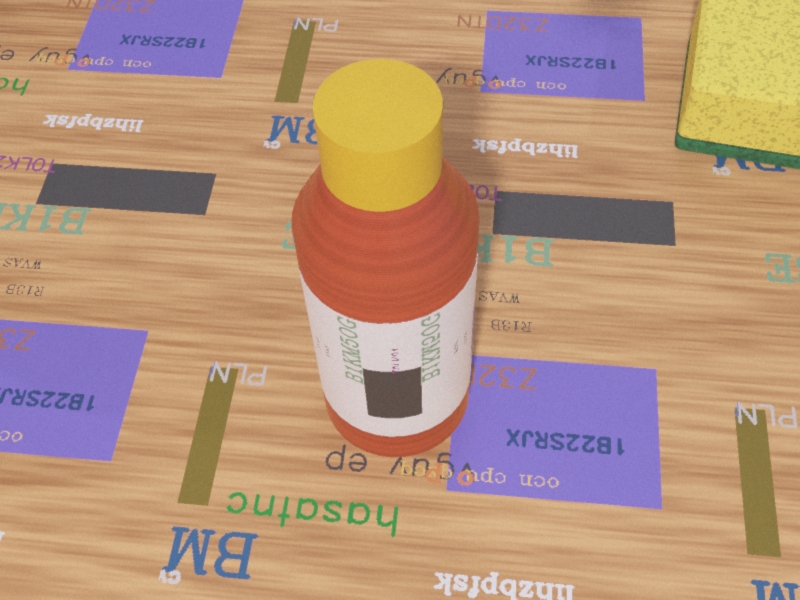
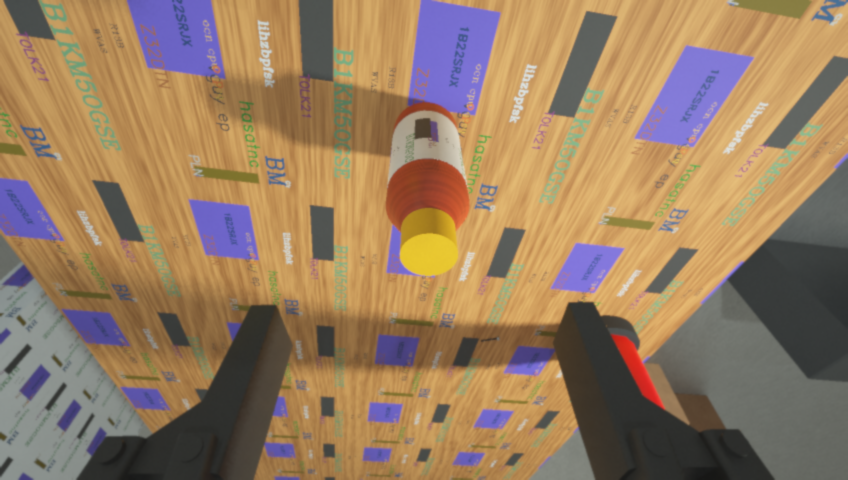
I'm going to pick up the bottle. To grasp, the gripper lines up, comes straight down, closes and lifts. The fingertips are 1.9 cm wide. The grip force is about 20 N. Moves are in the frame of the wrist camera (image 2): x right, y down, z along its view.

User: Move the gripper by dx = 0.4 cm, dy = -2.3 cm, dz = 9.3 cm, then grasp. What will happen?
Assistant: It's held firmly, and lifts cleanly.

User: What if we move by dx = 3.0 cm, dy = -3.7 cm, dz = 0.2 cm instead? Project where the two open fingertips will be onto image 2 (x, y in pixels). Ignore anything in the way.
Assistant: (394, 195) and (662, 193)

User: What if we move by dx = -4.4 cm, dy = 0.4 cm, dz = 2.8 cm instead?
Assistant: (189, 318) and (407, 316)

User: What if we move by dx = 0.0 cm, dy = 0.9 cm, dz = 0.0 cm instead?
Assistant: (285, 359) and (559, 356)
